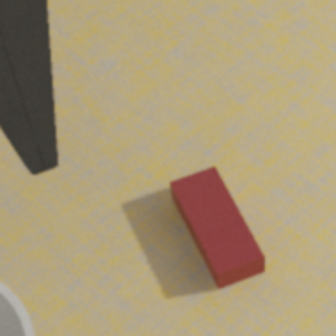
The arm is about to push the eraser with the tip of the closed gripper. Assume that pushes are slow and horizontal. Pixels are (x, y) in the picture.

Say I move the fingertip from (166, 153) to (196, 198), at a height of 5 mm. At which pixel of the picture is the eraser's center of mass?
(216, 226)

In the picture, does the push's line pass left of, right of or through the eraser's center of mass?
Through it

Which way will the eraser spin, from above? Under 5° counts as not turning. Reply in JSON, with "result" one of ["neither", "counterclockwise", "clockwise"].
{"result": "neither"}
